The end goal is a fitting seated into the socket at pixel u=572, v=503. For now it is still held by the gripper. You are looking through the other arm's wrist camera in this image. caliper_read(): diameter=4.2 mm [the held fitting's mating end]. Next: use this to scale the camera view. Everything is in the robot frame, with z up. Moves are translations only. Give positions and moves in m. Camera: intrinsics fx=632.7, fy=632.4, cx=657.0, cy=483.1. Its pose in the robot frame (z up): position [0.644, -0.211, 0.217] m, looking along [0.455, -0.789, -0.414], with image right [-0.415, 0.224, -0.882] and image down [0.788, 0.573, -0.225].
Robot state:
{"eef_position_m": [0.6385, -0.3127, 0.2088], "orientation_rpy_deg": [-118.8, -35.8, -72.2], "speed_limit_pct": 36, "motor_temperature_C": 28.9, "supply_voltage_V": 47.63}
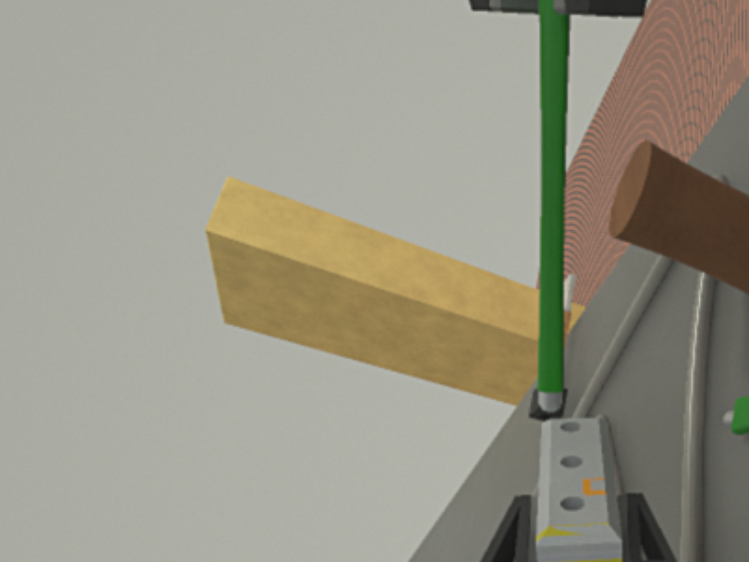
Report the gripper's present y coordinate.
-0.3127 m
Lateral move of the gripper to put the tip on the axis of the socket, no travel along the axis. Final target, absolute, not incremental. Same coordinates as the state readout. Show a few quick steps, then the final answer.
Now at [0.6385, -0.3127, 0.2088]
Move by [-0.0010, 0.0075, -0.0024]
x: 0.6385 - 0.0010 = 0.6375
y: -0.3127 + 0.0075 = -0.3052
z: 0.2088 - 0.0024 = 0.2064
Answer: [0.6375, -0.3052, 0.2064]
